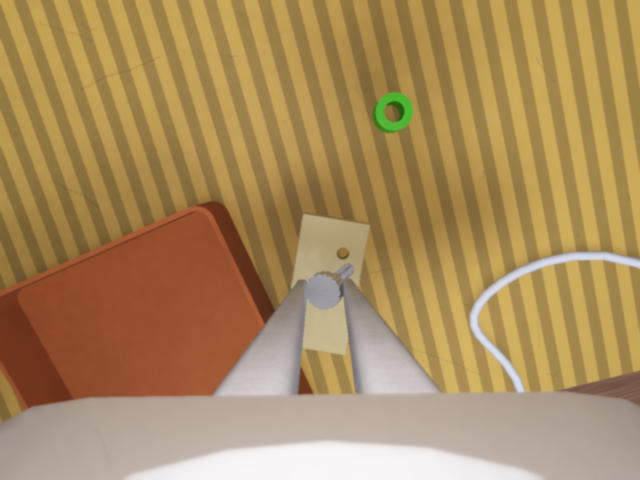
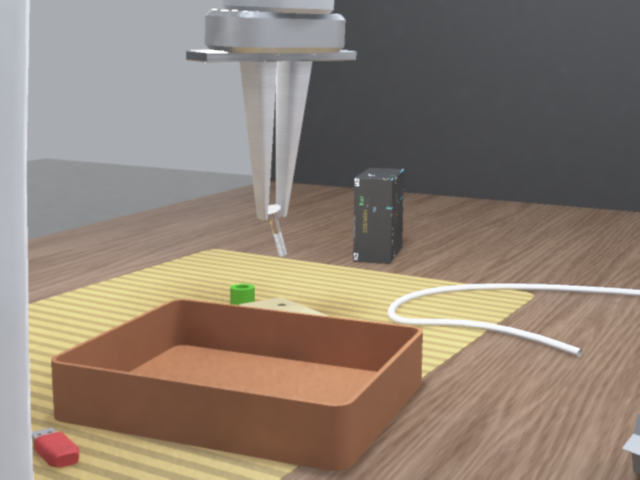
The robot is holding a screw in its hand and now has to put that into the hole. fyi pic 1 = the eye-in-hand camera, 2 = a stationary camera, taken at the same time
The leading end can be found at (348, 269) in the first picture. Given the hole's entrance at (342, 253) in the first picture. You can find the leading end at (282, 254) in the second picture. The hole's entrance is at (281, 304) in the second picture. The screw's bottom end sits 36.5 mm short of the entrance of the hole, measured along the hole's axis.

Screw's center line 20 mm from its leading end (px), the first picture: (335, 281)
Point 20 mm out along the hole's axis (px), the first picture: (344, 261)
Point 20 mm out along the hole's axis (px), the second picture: (281, 277)
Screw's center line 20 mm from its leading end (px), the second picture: (276, 229)
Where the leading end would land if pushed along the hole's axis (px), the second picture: (282, 304)
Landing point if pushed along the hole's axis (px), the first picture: (344, 254)
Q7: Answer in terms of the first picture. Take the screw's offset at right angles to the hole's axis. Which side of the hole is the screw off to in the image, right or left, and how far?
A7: Right, 0.9 mm
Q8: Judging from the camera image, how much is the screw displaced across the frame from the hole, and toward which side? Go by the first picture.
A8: 0.9 mm toward the right
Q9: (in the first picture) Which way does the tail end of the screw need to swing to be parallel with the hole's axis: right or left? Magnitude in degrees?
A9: 19° right
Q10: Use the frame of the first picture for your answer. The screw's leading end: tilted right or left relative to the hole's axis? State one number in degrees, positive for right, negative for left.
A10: 19
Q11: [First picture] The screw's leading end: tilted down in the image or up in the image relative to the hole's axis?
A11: Up
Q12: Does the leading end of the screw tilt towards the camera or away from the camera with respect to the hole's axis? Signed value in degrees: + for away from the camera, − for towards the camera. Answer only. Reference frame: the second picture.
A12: 14
